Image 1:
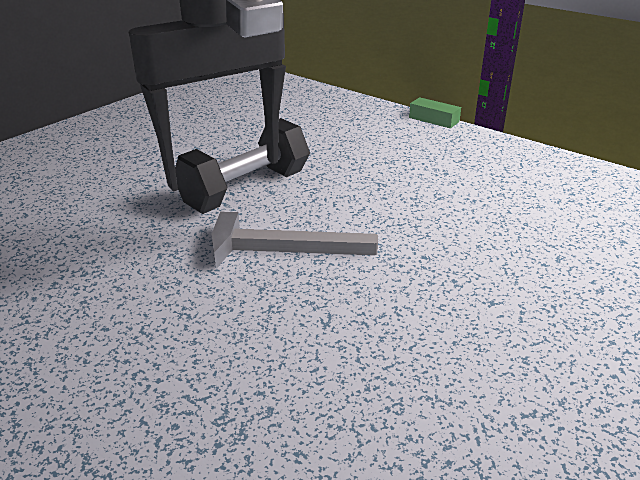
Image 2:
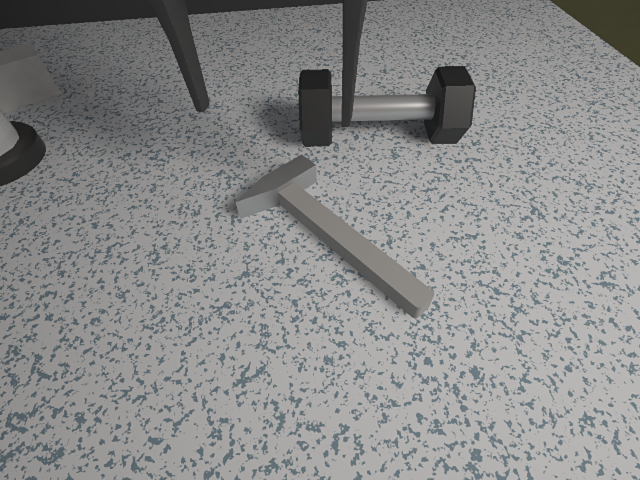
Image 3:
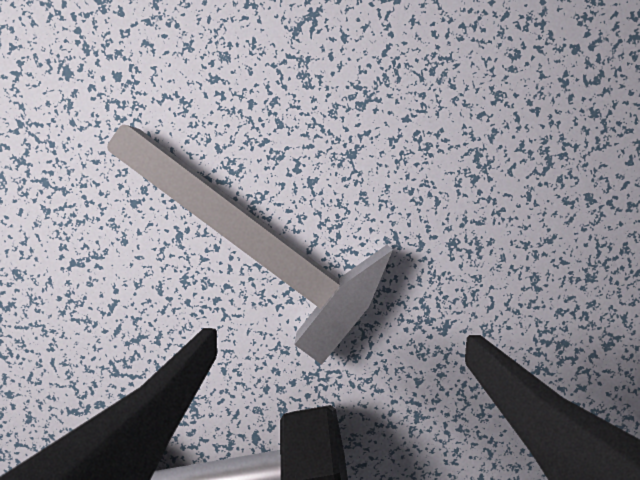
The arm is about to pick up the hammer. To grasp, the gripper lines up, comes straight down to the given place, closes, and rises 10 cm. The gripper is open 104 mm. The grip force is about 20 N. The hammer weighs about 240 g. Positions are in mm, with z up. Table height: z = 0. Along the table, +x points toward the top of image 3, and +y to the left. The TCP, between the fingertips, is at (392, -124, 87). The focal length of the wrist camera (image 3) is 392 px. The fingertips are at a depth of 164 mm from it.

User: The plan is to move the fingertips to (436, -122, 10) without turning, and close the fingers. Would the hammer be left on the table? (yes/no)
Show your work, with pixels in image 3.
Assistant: Open fingertips: (244, 219) and (418, 224)
Their height above the table: 10 mm
Way in: a finger hits the hammer at (243, 212).
Answer: yes
